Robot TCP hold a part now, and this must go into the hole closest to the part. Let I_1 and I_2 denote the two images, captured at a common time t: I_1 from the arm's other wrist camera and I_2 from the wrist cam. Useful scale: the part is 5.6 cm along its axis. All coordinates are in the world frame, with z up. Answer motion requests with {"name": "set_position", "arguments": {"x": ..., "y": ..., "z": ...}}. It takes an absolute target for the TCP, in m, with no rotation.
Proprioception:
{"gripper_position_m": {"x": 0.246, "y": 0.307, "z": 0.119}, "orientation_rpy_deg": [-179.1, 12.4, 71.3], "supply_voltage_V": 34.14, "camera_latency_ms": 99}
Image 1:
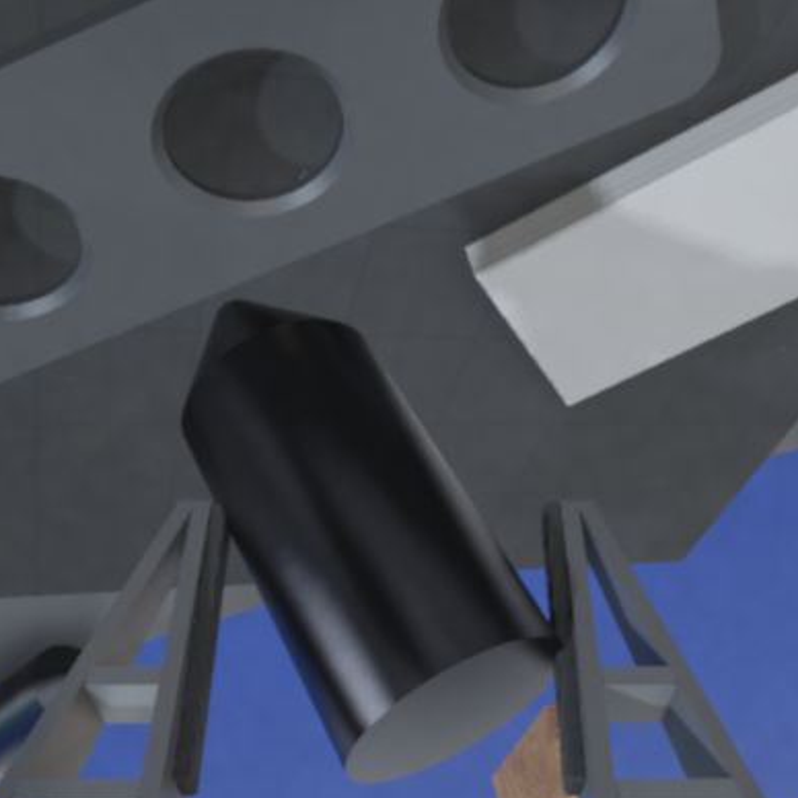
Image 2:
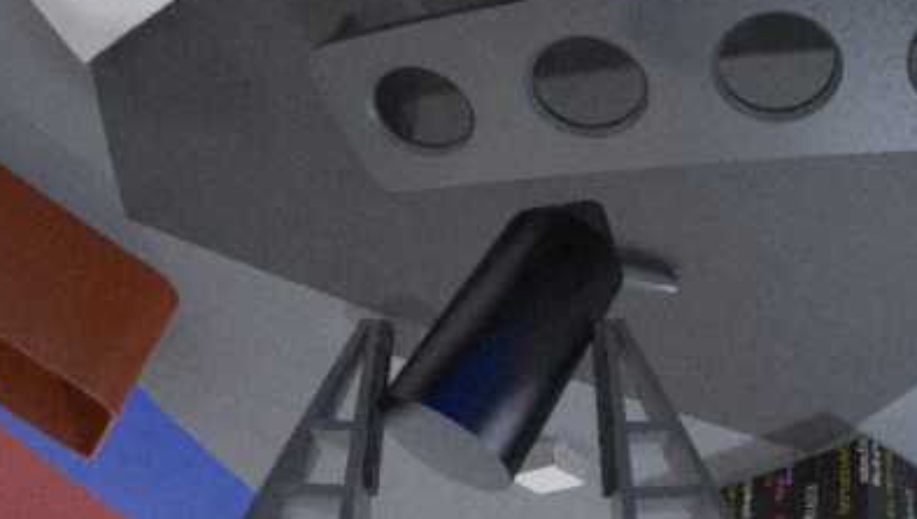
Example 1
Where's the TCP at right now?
{"x": 0.246, "y": 0.307, "z": 0.119}
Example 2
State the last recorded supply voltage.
34.14 V
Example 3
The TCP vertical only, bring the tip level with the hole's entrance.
{"name": "set_position", "arguments": {"x": 0.246, "y": 0.307, "z": 0.084}}
